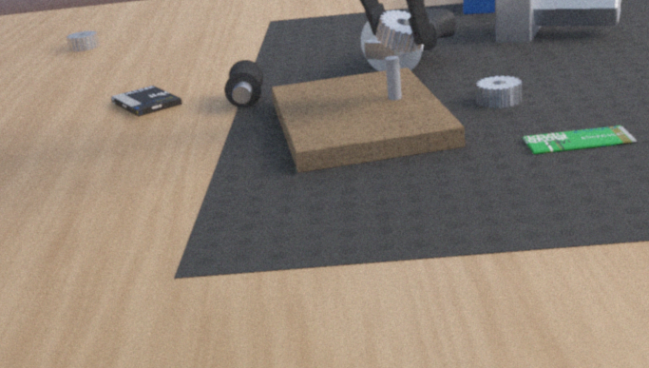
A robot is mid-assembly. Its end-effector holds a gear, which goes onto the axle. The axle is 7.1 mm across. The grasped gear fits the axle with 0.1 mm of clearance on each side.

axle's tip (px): (391,57)
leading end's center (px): (398,40)
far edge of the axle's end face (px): (391,56)
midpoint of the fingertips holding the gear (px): (403,36)
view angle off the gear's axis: 63°
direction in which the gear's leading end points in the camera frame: [-0.19, 0.75, 0.63]
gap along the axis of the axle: 1.0 cm
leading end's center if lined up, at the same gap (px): (390,37)
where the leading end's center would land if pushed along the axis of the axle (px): (400,60)

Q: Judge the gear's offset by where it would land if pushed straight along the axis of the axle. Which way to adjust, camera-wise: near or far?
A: Far.

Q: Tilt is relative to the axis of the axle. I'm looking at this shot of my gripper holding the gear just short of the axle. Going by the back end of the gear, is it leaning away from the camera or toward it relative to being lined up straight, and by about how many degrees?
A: Toward the camera, 15°

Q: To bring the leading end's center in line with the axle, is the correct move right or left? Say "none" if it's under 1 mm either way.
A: left

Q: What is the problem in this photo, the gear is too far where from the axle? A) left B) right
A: B

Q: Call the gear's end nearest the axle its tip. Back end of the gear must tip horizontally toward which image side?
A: Left

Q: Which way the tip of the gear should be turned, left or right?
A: It should be turned to the right.
